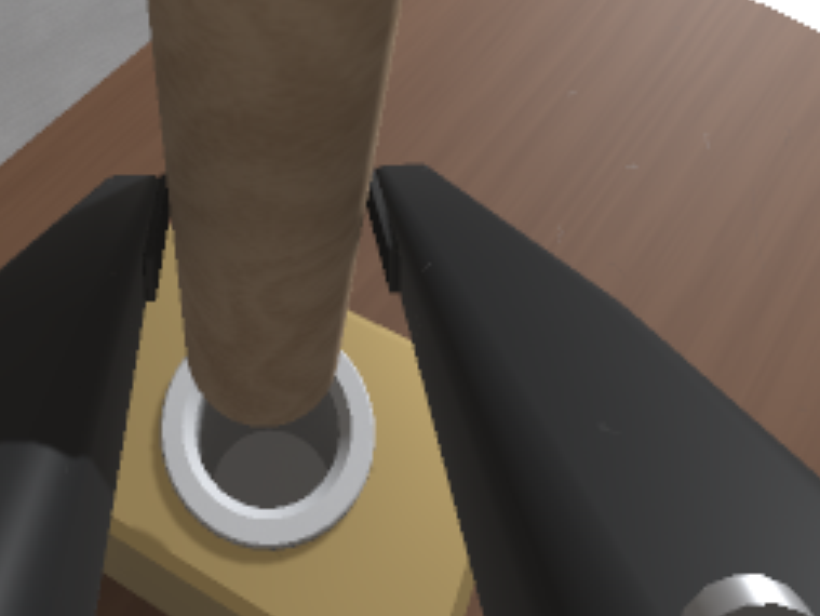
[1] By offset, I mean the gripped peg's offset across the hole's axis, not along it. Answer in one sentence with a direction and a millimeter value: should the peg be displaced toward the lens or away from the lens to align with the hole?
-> It should be displaced 5.3 mm toward the lens.

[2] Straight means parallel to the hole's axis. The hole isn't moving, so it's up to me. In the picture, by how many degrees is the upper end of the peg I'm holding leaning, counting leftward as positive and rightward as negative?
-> -2°
